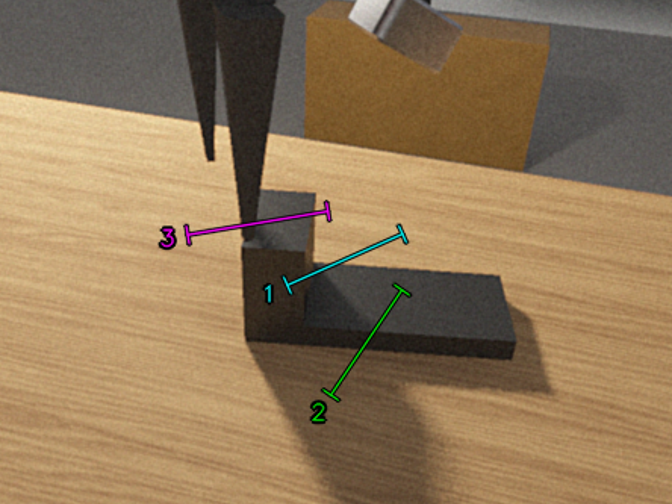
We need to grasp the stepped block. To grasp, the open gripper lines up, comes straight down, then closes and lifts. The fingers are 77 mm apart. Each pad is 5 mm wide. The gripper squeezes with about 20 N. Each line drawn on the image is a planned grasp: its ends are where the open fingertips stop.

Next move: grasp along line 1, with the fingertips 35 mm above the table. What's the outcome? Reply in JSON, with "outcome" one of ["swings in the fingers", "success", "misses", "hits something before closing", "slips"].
{"outcome": "hits something before closing"}
